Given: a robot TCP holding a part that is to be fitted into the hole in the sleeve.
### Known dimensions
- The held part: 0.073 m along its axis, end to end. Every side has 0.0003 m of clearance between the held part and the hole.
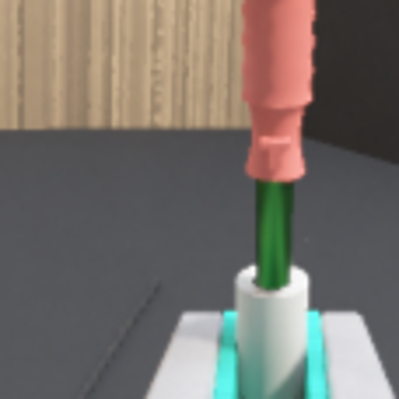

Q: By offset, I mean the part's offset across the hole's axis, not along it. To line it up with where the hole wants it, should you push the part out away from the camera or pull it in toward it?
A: Push out

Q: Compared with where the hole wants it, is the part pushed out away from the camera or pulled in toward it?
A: Pulled in
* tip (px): (273, 281)
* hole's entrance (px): (272, 280)
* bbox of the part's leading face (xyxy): [255, 272, 291, 290]
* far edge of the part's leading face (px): (273, 272)
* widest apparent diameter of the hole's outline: 40 px
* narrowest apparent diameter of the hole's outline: 19 px
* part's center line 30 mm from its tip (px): (276, 65)
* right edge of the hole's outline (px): (292, 280)
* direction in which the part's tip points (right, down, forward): [-0.03, 0.93, 0.37]
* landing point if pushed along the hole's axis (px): (273, 288)
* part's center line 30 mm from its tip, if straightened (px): (276, 65)
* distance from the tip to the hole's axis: 2.2 mm
